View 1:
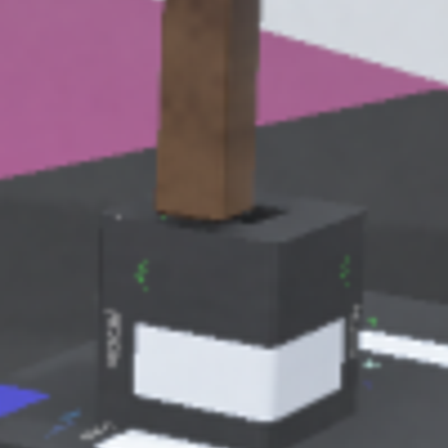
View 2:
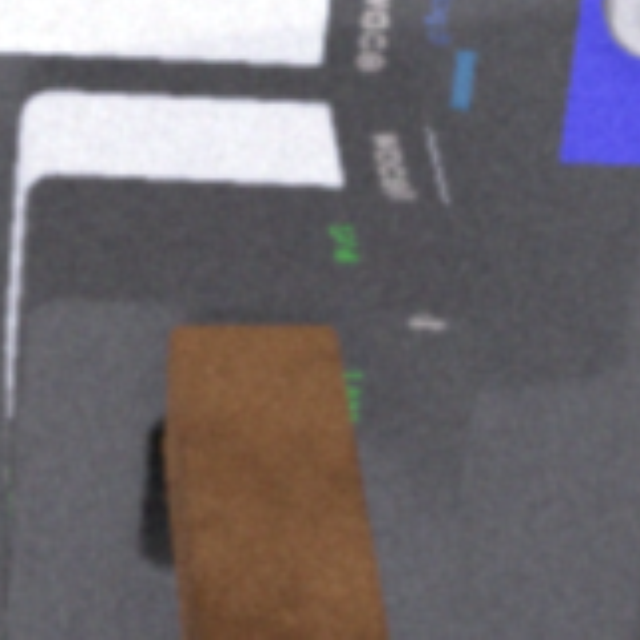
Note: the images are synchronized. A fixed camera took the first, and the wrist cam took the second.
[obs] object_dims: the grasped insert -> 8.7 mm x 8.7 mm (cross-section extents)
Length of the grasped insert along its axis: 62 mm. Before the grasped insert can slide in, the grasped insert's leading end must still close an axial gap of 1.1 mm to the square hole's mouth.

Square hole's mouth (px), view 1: [234, 210]
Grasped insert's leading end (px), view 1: [203, 212]
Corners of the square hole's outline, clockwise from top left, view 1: [176, 211], [218, 197], [292, 209], [252, 224]
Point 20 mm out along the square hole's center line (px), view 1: [242, 41]
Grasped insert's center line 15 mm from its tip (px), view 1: [209, 83]
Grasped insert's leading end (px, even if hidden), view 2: [250, 389]
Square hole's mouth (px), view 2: [238, 496]
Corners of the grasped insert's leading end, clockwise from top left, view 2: [178, 327], [326, 327], [320, 450], [175, 450]
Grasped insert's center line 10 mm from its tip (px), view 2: [266, 513]
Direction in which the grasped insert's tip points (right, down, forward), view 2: [0.00, -0.37, 0.93]
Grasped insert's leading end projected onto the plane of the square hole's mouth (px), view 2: [248, 376]
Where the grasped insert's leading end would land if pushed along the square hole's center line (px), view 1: [203, 221]

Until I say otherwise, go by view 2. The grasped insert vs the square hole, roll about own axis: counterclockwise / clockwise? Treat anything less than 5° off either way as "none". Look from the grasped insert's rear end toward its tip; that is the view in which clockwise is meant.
none

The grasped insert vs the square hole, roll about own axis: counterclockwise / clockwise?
Counterclockwise

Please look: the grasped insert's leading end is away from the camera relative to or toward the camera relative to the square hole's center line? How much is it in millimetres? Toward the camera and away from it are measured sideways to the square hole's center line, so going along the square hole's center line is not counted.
7.5 mm toward
